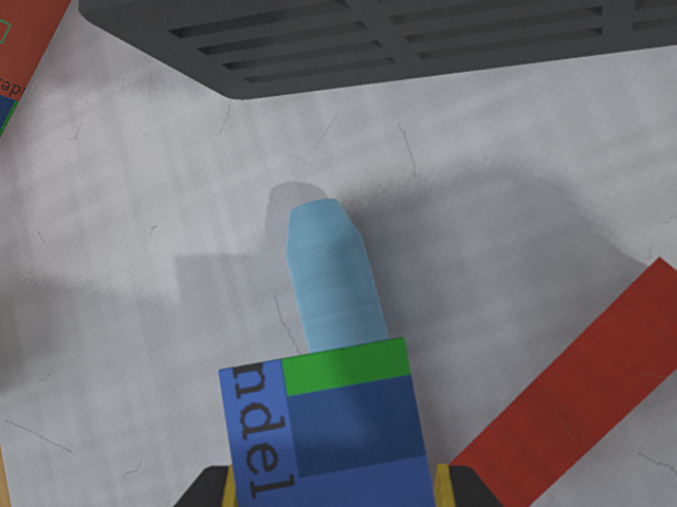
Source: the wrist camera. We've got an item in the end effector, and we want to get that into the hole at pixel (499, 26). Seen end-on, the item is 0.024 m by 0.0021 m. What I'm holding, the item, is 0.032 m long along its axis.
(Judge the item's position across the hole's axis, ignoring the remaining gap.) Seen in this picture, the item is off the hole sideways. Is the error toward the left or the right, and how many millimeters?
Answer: Toward the left, 24.2 mm
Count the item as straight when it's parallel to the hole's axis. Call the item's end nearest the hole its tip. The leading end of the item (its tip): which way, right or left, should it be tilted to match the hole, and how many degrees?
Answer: Right, 10.3°
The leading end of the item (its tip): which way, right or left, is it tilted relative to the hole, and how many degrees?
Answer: Left, 10.3°
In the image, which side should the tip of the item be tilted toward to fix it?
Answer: Right
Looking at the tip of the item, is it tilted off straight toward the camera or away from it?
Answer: Away
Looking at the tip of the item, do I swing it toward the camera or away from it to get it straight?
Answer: Toward
